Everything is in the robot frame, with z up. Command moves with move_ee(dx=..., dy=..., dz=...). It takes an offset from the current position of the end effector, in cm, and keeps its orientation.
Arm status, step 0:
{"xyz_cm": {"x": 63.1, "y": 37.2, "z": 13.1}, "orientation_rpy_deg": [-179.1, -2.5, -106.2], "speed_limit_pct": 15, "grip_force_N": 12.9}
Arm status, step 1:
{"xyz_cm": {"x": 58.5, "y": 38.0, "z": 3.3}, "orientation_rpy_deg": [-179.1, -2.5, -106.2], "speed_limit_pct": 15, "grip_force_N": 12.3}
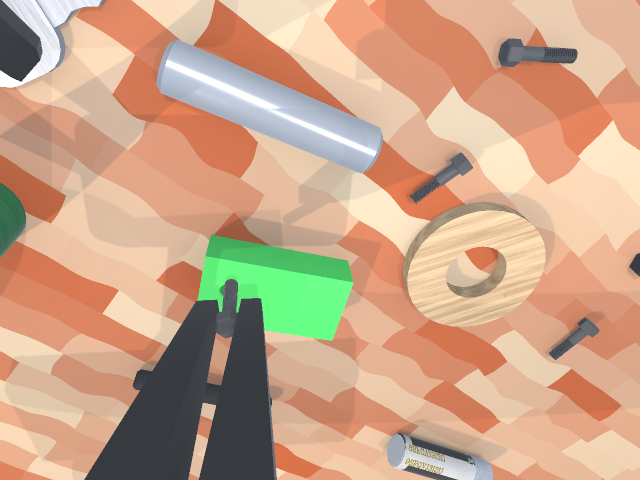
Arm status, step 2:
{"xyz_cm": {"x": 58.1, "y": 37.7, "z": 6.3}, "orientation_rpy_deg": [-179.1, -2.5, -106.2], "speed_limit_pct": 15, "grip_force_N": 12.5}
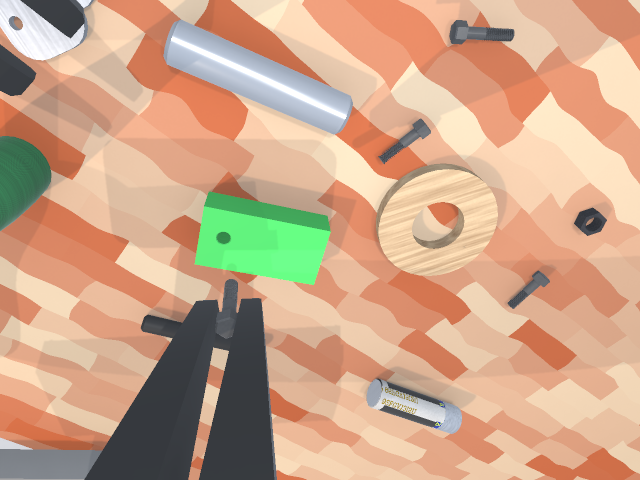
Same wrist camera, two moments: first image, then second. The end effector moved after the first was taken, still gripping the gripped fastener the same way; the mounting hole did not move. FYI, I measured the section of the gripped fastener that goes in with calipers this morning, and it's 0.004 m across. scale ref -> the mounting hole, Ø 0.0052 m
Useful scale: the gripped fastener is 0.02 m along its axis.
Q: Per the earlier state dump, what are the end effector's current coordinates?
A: {"x": 58.1, "y": 37.7, "z": 6.3}
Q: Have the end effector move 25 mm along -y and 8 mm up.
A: move_ee(dx=0.0, dy=-2.5, dz=0.8)
